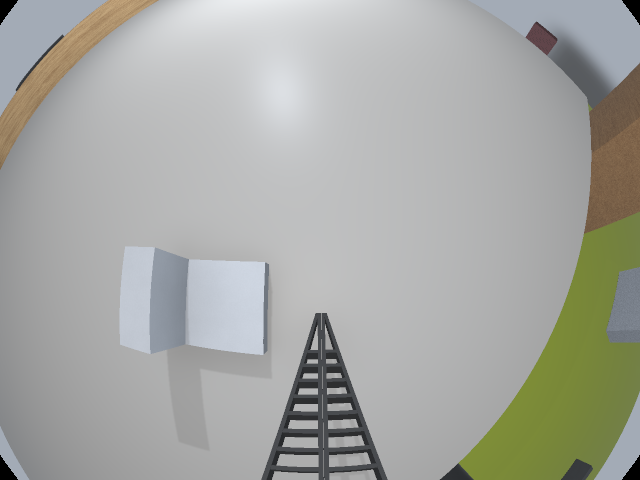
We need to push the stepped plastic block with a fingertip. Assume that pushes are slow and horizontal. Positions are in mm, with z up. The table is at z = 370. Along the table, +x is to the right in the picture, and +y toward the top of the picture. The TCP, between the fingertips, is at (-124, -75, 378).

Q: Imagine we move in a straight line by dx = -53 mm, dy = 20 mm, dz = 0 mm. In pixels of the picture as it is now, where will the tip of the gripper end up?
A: (238, 282)

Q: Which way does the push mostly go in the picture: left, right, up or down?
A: left

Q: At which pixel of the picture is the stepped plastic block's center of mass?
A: (181, 302)

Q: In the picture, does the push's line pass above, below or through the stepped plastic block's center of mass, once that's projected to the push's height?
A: Above it

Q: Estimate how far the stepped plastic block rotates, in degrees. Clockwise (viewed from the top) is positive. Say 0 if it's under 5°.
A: -9

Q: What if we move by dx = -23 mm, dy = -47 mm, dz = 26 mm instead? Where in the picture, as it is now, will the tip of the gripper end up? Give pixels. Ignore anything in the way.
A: (277, 402)
